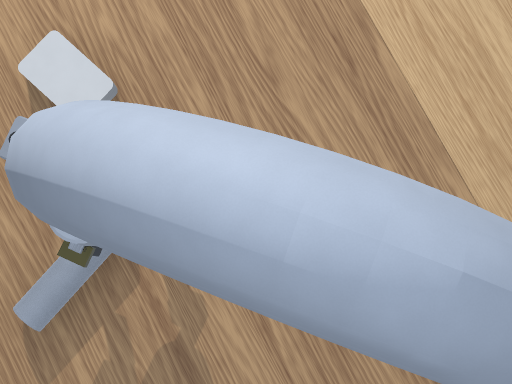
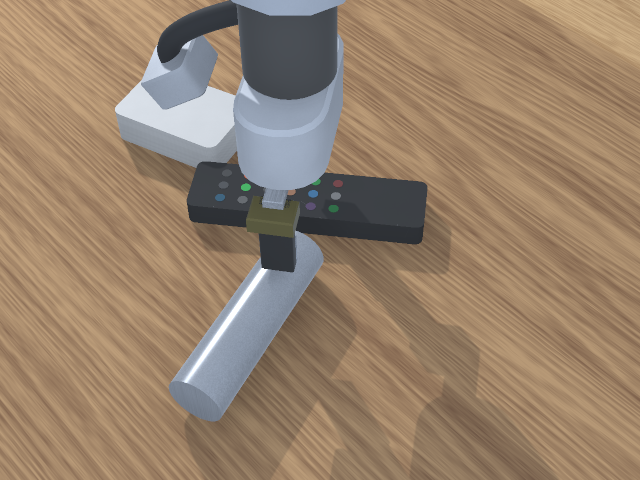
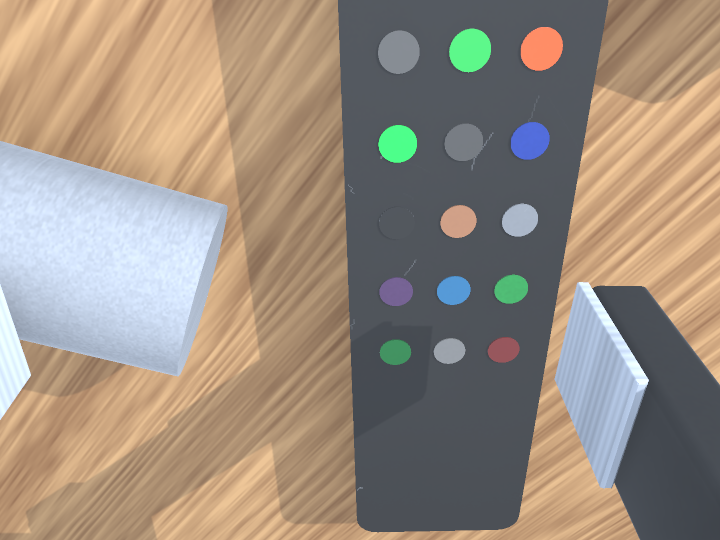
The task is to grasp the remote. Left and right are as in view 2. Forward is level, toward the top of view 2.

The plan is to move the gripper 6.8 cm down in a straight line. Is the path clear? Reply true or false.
false
